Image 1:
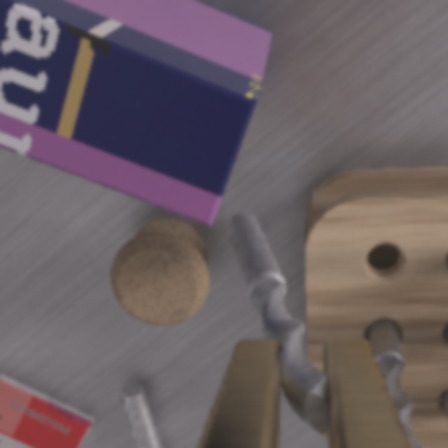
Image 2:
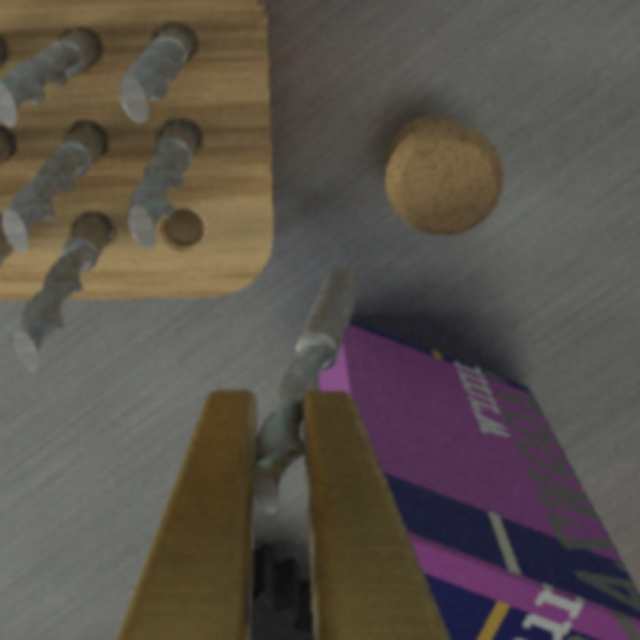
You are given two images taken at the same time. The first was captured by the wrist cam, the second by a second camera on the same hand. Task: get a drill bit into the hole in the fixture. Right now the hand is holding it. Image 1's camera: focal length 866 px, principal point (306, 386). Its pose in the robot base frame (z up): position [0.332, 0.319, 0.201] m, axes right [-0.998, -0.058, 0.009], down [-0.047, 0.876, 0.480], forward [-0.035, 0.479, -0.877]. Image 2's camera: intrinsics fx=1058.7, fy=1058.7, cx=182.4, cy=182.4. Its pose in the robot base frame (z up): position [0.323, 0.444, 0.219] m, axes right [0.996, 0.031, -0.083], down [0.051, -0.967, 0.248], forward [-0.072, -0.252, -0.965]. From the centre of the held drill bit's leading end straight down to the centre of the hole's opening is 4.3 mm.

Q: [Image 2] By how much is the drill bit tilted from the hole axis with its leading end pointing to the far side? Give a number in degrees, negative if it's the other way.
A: 0

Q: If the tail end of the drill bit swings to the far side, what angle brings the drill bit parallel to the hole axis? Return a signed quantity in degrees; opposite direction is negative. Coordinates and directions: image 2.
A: 0

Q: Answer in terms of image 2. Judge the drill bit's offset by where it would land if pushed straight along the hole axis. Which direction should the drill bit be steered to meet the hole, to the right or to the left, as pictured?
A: It should be steered to the left.

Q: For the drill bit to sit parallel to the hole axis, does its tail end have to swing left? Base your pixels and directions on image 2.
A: No

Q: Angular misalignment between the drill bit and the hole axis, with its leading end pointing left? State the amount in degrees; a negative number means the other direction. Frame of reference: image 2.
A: -11

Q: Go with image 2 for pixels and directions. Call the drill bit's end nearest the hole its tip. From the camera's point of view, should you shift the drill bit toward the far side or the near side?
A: The near side

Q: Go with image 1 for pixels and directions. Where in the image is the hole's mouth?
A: (384, 261)

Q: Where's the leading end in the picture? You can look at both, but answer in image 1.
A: (242, 227)

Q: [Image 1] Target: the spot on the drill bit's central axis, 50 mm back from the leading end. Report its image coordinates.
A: (283, 328)

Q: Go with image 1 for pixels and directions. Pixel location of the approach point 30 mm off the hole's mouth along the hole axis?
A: (398, 318)

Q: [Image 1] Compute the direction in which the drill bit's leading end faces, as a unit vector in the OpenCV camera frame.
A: [-0.19, -0.48, 0.86]

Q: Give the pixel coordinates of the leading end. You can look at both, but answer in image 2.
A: (343, 282)

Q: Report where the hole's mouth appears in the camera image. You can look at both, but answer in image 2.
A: (183, 229)

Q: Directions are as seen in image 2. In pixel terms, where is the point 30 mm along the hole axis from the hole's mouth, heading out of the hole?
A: (169, 282)

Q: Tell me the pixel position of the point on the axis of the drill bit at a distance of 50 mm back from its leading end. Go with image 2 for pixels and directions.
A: (300, 395)

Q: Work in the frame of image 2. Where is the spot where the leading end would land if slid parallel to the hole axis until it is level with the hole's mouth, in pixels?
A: (341, 275)

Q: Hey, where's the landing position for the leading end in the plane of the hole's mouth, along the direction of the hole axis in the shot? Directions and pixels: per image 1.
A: (243, 220)

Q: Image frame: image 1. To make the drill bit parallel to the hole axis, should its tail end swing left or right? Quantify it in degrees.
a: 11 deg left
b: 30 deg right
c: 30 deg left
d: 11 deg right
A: a
